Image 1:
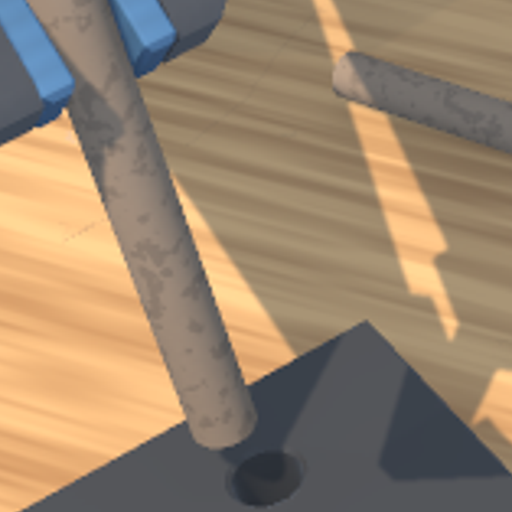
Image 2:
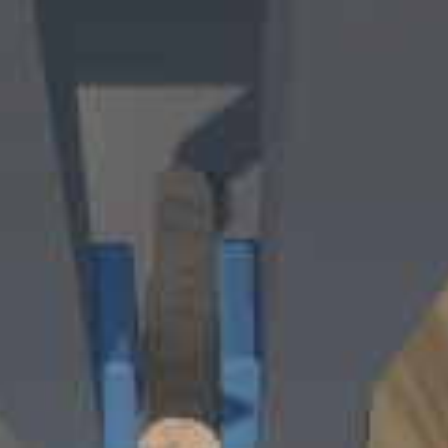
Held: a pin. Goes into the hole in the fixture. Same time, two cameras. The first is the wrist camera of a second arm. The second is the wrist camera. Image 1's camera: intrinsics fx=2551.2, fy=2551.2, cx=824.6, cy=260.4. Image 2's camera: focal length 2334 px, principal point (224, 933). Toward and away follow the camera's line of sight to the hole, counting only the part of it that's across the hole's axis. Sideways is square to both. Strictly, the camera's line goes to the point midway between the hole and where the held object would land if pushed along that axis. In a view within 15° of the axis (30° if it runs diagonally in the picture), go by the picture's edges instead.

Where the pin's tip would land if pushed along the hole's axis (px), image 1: (237, 463)
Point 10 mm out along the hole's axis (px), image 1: (236, 382)

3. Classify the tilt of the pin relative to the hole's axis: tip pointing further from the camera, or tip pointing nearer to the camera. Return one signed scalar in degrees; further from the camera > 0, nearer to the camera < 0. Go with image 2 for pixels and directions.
+4

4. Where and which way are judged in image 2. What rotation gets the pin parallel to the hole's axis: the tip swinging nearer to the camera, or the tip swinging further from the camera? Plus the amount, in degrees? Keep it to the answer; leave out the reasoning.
Nearer, 4 deg
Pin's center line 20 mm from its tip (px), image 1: (146, 216)
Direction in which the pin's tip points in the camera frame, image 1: [0.10, 0.74, 0.67]
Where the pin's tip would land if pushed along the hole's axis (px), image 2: (181, 175)
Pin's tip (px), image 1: (224, 424)

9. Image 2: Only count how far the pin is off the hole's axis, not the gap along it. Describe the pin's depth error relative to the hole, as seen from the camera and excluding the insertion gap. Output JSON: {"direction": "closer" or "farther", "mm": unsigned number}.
{"direction": "closer", "mm": 2}

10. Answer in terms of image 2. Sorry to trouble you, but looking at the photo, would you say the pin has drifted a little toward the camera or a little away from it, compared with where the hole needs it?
toward

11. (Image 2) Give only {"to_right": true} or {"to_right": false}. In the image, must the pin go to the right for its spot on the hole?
{"to_right": true}
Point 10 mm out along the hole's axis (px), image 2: (197, 262)
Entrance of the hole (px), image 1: (266, 475)
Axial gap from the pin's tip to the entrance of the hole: 4 mm
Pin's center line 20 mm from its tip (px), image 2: (180, 298)
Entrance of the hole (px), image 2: (195, 206)
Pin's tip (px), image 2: (181, 198)
